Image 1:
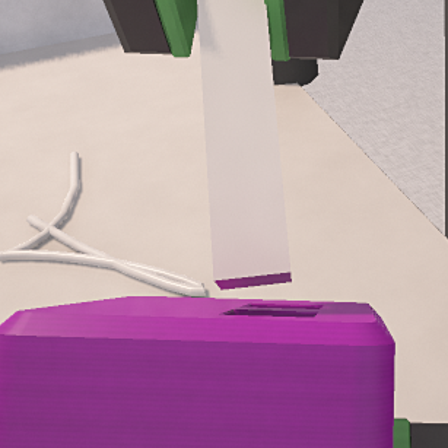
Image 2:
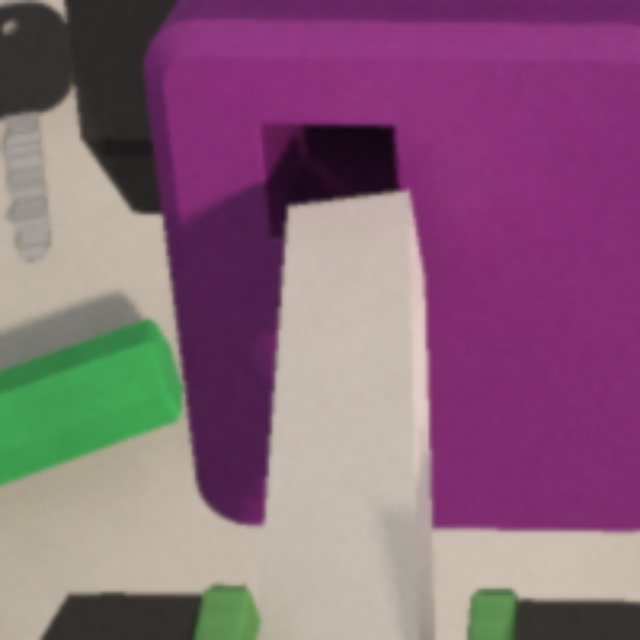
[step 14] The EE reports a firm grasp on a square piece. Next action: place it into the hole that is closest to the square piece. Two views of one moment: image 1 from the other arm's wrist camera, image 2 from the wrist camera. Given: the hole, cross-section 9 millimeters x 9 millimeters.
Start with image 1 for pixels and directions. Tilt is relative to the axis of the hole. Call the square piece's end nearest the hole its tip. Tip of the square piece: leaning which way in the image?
Right
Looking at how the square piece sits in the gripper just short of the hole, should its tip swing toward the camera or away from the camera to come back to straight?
Its tip should swing 9° away from the camera.
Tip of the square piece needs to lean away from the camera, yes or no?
Yes
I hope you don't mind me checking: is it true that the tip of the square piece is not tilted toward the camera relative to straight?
No
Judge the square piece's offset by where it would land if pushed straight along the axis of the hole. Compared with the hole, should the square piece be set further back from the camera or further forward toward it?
Further forward
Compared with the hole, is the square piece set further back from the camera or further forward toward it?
Further back
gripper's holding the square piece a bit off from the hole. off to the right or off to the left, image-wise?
to the left
